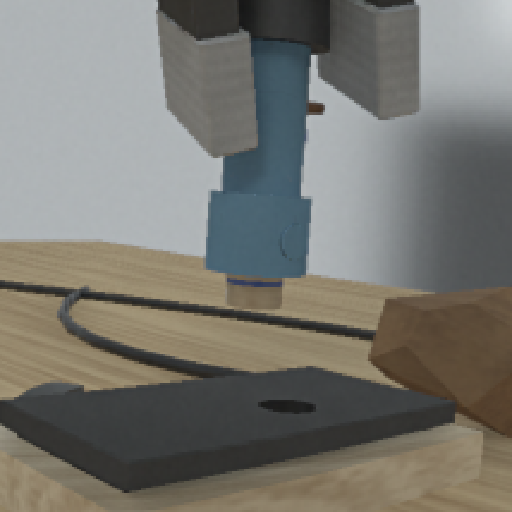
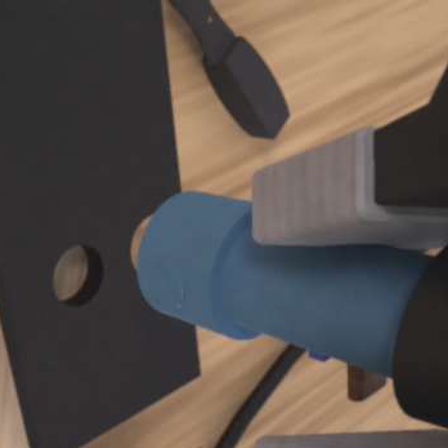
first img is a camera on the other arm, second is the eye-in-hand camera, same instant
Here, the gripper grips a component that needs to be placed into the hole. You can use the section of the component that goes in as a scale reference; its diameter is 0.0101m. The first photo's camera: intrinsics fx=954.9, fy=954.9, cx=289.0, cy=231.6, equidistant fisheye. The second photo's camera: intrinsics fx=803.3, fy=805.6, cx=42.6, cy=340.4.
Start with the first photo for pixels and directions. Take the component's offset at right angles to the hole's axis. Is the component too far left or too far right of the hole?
left
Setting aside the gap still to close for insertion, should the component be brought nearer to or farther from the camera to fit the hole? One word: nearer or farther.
farther
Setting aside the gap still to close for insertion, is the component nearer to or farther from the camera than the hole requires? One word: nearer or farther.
nearer
